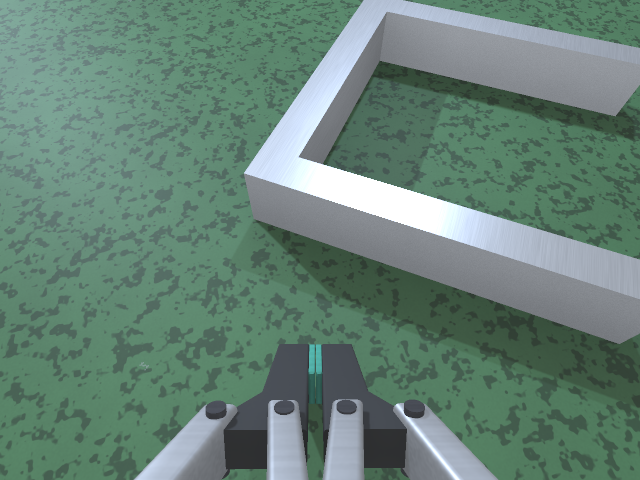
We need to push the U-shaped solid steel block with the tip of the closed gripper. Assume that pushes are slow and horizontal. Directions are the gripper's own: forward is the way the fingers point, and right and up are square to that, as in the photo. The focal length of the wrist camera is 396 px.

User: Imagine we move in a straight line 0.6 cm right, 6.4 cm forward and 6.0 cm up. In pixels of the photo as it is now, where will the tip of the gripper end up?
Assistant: (328, 157)

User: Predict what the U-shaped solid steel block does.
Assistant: It slides, and turns clockwise by about 10° (seen from above).
